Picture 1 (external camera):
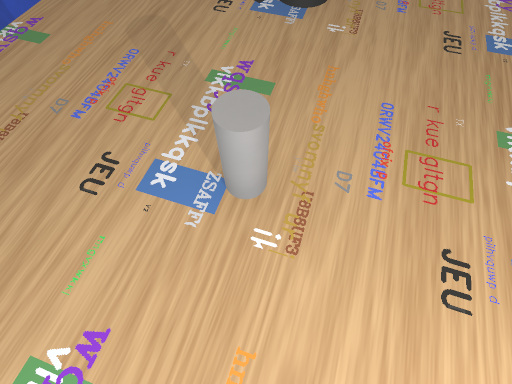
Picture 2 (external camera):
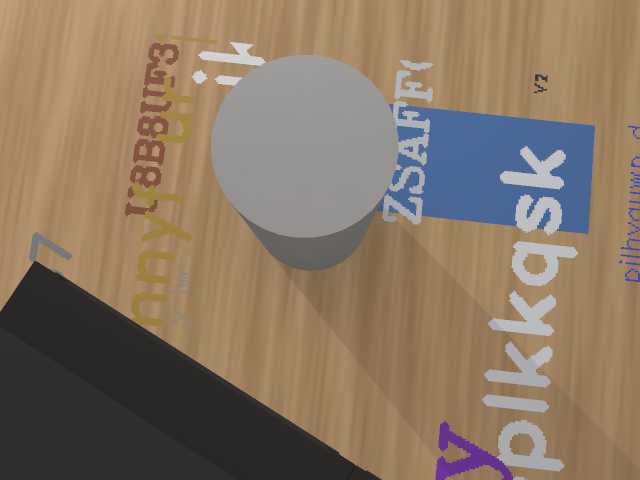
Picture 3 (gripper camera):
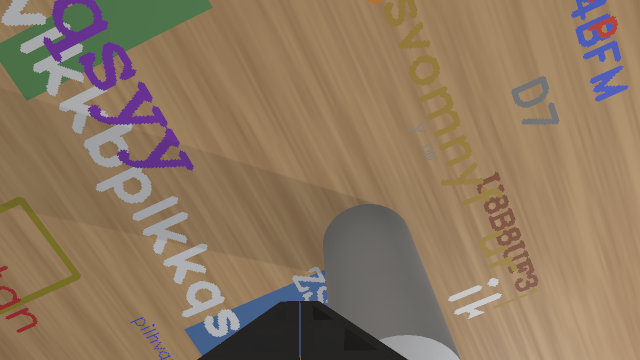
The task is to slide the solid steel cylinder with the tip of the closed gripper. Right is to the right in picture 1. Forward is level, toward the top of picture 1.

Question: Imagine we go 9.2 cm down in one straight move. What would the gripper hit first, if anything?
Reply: Nothing
